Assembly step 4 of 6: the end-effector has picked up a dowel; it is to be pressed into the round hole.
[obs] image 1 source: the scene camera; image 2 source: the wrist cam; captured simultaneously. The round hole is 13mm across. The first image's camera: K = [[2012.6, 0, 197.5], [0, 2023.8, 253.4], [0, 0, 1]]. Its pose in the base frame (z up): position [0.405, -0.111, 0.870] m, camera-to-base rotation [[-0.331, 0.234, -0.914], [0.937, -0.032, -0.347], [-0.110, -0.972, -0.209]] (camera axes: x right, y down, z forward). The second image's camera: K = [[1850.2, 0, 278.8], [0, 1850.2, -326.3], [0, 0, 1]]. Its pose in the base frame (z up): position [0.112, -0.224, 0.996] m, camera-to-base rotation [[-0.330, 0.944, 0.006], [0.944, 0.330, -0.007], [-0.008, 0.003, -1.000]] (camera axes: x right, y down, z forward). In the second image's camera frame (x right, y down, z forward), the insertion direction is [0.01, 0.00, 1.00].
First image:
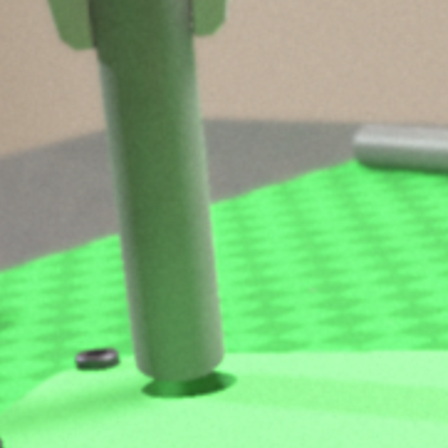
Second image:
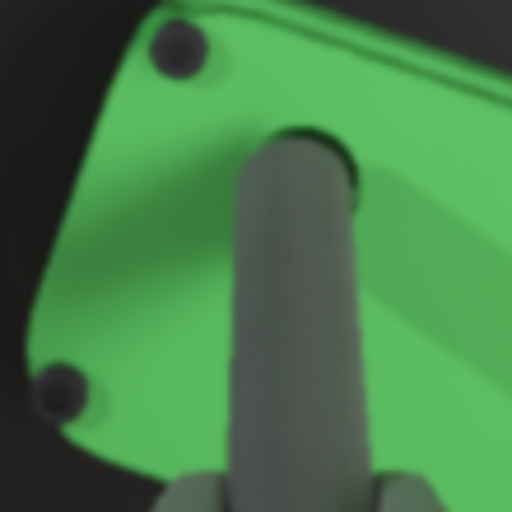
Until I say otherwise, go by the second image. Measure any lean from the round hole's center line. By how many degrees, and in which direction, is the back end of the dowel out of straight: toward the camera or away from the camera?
15°, away from the camera
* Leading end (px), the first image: [179, 357]
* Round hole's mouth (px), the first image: [189, 384]
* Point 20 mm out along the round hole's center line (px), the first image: [172, 237]
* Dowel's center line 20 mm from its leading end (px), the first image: [164, 222]
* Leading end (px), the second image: [292, 190]
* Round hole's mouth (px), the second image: [301, 185]
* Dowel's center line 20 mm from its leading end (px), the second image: [295, 301]
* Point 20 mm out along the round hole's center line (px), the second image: [301, 243]
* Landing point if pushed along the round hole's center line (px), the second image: [292, 180]
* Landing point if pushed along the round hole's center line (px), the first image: [183, 384]
